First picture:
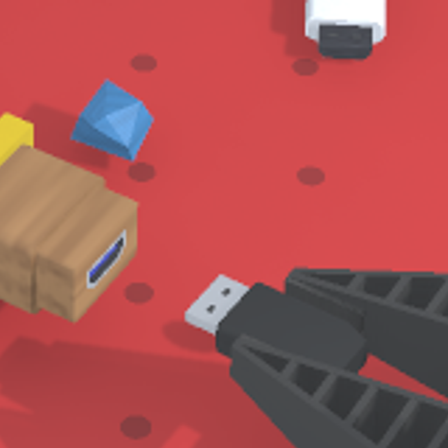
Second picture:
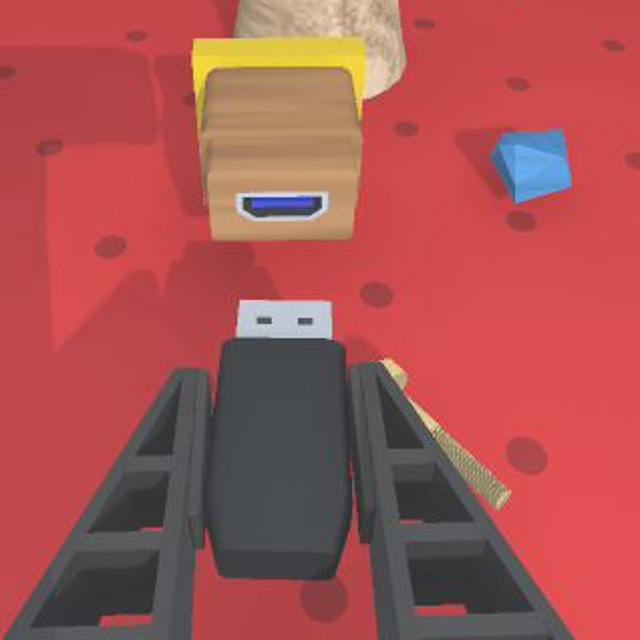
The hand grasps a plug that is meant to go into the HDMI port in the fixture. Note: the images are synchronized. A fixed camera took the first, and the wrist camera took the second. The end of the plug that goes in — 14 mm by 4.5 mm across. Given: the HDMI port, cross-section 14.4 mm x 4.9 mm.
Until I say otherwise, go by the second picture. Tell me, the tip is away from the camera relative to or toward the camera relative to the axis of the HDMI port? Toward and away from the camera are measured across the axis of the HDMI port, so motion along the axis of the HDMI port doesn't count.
Toward
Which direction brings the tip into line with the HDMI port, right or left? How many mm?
0.0 mm
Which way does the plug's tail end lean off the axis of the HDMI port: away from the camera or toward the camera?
Toward
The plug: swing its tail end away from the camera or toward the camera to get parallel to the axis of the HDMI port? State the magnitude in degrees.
2° away
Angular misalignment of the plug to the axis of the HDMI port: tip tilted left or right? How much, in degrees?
3° right
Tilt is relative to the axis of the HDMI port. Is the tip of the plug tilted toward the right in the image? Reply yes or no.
yes
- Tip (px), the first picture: (202, 300)
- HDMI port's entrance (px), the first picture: (106, 262)
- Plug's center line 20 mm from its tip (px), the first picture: (279, 336)
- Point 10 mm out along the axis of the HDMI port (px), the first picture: (144, 278)
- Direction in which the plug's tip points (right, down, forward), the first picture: [-0.84, -0.33, 0.43]
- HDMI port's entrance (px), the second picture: (282, 206)
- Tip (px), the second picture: (285, 309)
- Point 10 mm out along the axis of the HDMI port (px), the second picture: (283, 246)
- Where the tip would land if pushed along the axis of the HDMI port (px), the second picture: (282, 201)
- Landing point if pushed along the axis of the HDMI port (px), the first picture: (106, 257)
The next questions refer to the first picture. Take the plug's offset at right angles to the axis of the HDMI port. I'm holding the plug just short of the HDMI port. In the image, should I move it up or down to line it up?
down
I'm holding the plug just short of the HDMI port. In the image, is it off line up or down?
up
